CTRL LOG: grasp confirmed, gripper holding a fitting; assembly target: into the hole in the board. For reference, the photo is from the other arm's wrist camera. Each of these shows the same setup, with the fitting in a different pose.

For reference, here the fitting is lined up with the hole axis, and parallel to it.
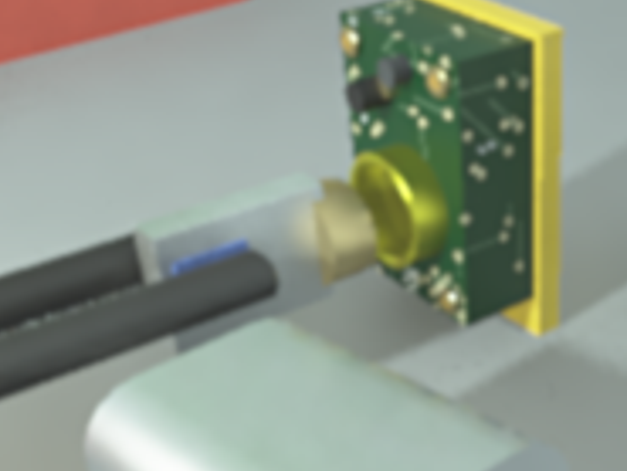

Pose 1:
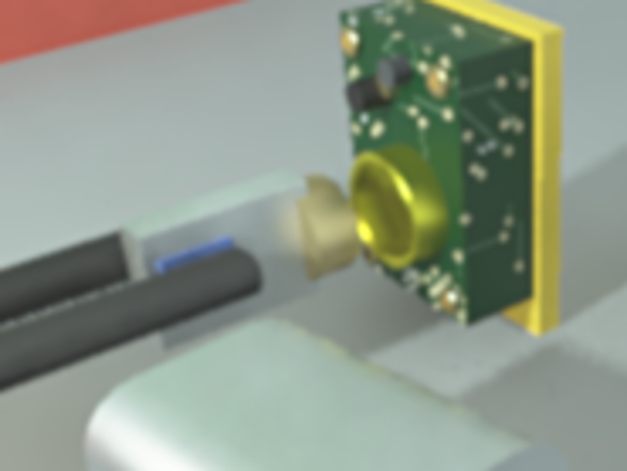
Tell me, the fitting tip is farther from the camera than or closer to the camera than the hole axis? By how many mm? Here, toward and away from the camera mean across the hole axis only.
farther, 5 mm
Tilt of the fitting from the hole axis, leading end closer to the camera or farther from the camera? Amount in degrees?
0°
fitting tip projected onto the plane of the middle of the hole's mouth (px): (368, 207)

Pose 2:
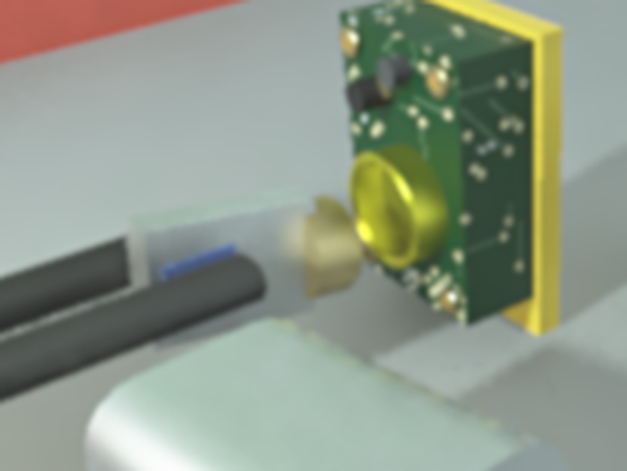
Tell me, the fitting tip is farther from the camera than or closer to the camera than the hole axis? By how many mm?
farther, 6 mm
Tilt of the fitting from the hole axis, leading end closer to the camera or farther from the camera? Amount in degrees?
farther, 3°
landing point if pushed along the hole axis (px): (373, 229)
